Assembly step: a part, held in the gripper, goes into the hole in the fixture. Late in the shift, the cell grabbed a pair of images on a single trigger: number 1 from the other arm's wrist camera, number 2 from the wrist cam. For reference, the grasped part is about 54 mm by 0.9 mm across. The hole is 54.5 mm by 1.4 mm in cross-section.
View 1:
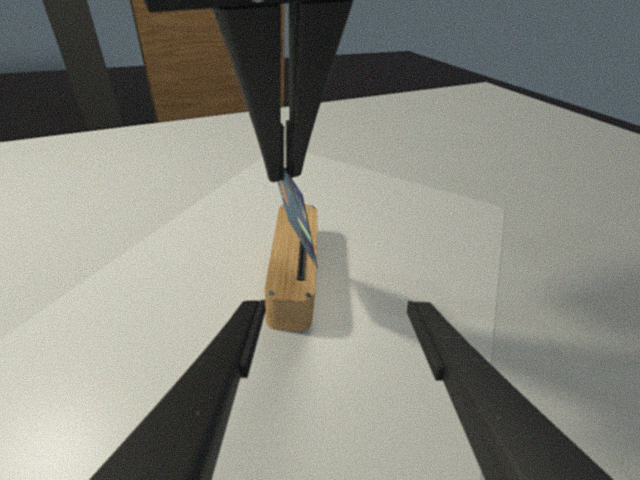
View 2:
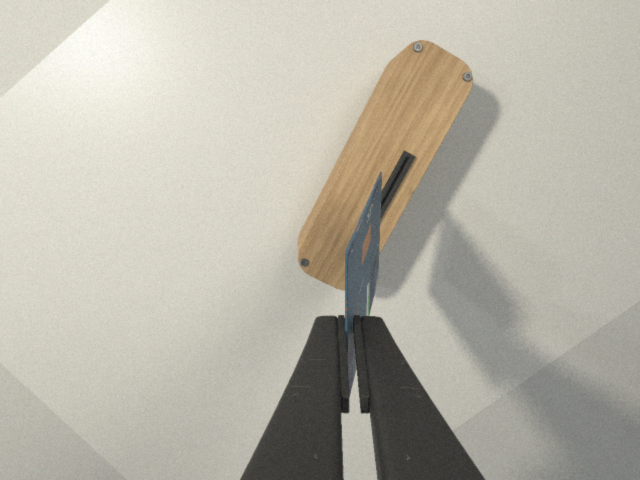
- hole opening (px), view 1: [302, 253]
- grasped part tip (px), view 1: [302, 243]
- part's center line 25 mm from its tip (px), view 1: [297, 225]
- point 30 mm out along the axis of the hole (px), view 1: [304, 225]
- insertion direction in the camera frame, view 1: [-0.07, 0.77, 0.63]
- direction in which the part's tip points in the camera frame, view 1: [0.11, 0.55, 0.83]
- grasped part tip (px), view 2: [379, 227]
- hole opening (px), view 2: [381, 206]
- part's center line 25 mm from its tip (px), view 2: [372, 249]
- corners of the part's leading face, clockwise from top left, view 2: [380, 174], [382, 174], [378, 275], [376, 275]
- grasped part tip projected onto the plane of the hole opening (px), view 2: [372, 220]
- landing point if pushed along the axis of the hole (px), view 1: [301, 260]
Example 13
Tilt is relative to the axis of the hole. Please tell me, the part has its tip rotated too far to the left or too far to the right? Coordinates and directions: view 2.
Too far to the right.
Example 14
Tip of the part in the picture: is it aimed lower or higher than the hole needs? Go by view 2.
higher
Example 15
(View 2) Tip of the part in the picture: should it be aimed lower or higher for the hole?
lower
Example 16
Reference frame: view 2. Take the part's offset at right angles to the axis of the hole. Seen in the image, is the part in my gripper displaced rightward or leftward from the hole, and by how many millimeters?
Leftward, 4.5 mm
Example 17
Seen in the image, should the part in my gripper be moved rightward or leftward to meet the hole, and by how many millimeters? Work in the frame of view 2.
Rightward, 4.5 mm
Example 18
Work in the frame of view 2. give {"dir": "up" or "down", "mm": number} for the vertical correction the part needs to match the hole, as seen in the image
{"dir": "up", "mm": 7.6}
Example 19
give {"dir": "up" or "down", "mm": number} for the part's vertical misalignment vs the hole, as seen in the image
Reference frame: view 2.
{"dir": "down", "mm": 7.6}
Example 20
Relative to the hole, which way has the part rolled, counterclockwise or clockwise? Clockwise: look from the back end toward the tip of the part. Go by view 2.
counterclockwise
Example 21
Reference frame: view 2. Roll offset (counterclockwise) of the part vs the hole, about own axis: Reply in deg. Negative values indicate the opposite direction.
28
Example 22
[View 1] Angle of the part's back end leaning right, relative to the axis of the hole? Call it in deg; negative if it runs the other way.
-10
